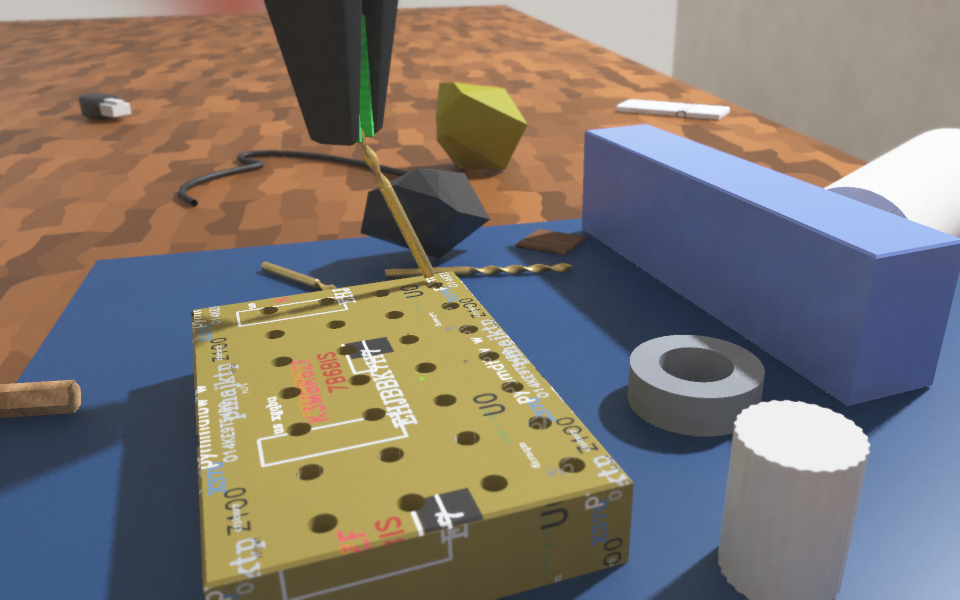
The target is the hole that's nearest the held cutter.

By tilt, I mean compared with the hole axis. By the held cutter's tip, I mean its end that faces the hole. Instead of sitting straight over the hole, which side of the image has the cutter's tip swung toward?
Right
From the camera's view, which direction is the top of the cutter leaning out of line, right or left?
Left
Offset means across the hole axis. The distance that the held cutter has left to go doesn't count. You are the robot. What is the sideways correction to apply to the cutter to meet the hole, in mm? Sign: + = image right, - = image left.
+1.0 mm
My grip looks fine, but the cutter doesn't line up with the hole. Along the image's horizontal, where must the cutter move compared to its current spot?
To the right of it.
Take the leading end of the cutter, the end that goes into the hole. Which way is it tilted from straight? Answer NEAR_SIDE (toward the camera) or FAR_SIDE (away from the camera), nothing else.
FAR_SIDE
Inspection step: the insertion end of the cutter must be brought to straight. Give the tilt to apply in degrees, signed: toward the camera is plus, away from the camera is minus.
4°
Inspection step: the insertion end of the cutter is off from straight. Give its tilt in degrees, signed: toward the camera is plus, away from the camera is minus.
-4°
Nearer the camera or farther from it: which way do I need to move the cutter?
Nearer the camera.
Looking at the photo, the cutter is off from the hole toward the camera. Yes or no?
No
